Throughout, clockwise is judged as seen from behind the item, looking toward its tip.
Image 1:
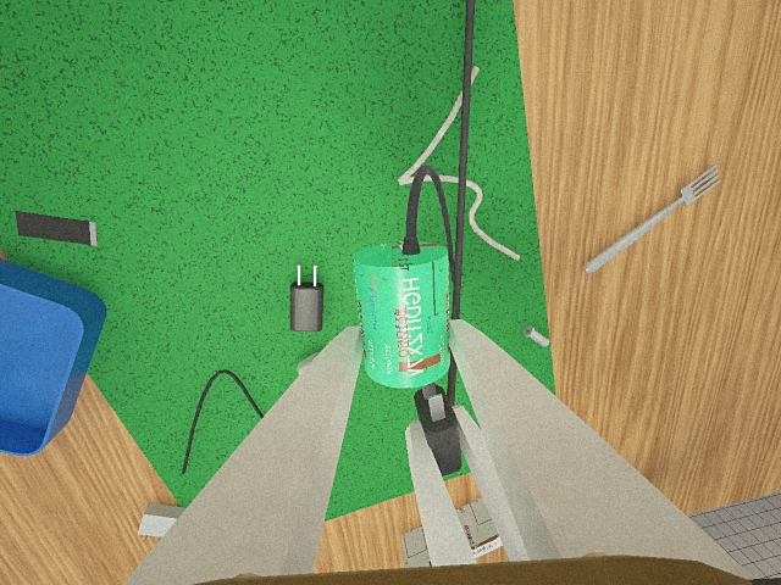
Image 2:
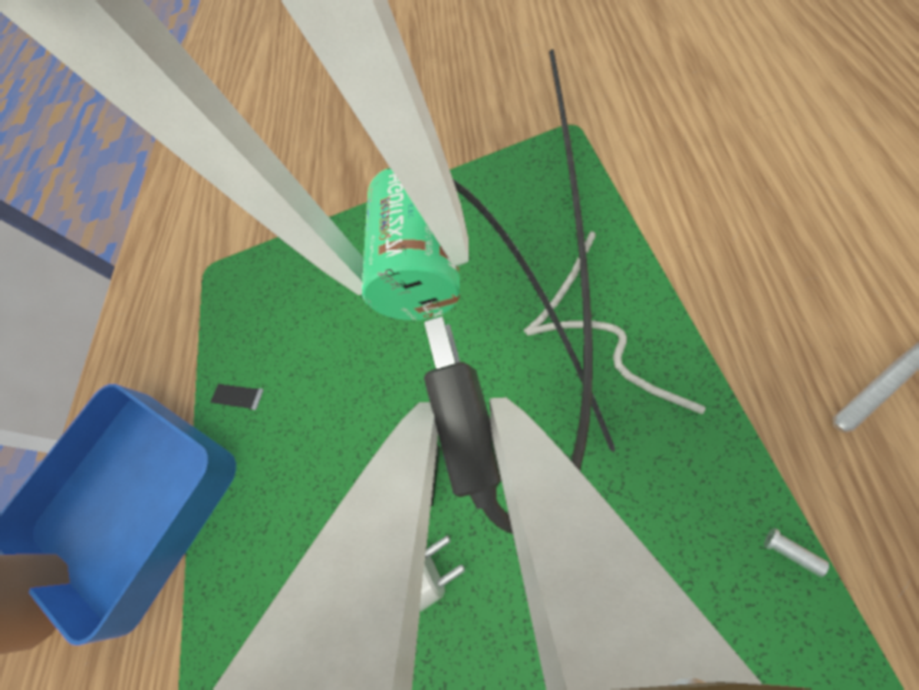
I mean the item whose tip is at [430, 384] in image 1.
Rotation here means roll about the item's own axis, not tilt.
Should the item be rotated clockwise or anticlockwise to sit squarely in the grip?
clockwise
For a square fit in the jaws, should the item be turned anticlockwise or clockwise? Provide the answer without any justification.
clockwise
